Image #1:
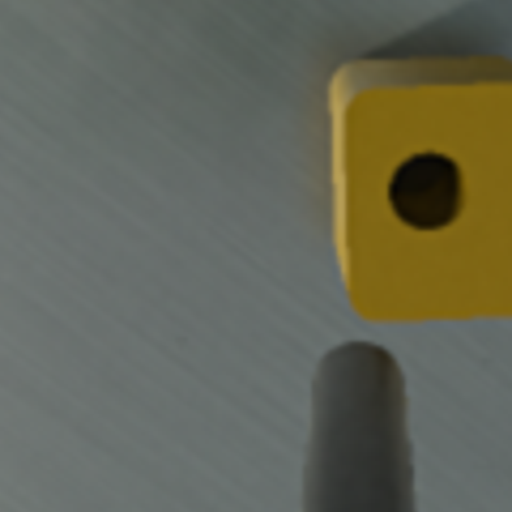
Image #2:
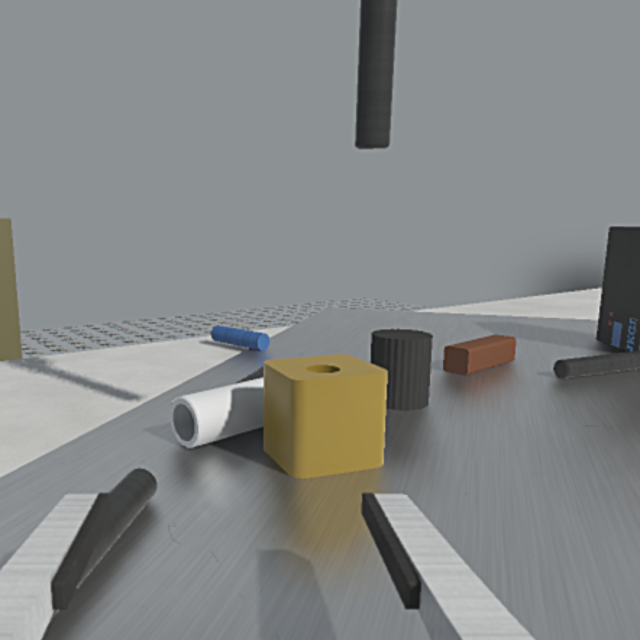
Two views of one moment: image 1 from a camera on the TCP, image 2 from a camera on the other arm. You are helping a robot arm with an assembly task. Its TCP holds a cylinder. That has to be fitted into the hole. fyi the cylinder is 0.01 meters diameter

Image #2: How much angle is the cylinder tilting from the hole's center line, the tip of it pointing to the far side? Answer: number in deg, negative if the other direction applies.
4

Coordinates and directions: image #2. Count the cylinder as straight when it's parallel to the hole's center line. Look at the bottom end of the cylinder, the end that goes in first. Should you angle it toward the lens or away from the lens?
toward

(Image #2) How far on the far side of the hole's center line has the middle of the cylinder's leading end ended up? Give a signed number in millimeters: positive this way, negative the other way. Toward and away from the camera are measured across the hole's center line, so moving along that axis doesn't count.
-10.0

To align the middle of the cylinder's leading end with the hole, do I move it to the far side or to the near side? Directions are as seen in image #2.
far side
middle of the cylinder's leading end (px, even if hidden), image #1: (358, 384)
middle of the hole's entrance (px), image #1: (428, 191)
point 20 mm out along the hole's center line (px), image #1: (444, 220)
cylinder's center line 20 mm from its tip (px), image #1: (358, 441)
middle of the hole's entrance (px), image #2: (322, 368)
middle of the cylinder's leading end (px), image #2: (372, 148)
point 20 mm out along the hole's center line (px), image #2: (324, 309)
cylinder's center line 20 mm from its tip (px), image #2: (375, 74)
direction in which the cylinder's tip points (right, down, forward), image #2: [0.01, 0.96, 0.27]
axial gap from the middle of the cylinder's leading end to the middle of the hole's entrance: 69.2 mm
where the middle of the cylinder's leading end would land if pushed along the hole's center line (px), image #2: (363, 377)
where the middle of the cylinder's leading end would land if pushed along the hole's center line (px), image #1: (326, 241)
